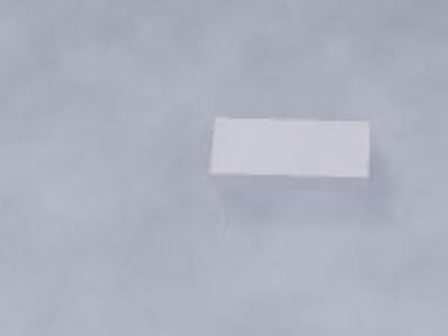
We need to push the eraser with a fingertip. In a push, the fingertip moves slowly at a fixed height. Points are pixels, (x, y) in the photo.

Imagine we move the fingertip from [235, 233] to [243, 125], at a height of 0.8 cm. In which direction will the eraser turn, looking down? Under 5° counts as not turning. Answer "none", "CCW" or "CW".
CW

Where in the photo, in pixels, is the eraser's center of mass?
[291, 154]

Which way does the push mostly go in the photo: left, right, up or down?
up
